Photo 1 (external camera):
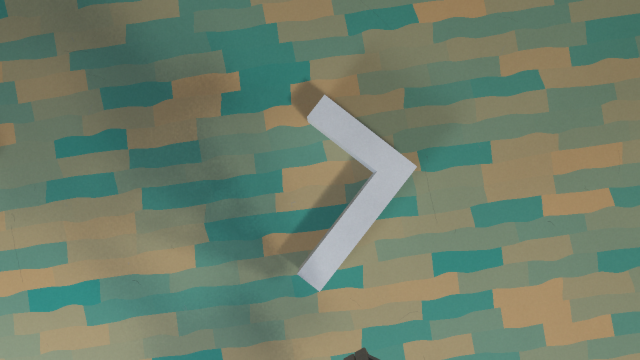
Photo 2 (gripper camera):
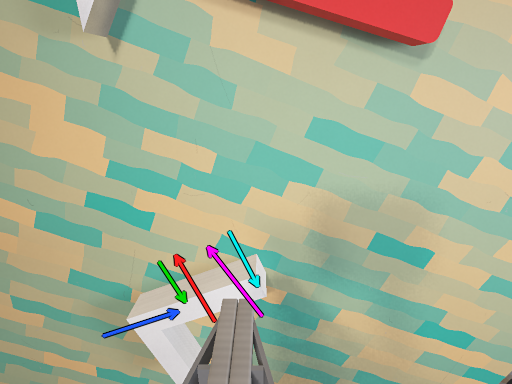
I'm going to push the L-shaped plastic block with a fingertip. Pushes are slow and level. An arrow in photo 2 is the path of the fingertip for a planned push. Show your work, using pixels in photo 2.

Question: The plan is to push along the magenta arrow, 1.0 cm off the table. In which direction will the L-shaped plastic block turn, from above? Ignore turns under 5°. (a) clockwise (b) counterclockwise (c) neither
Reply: Center of mass: [189, 314]
Path: [261, 315] to [208, 247]
Looking along the push, its line passes 4.5 cm right of the center of mass.
Pushing on the right turns it counterclockwise.
Answer: b
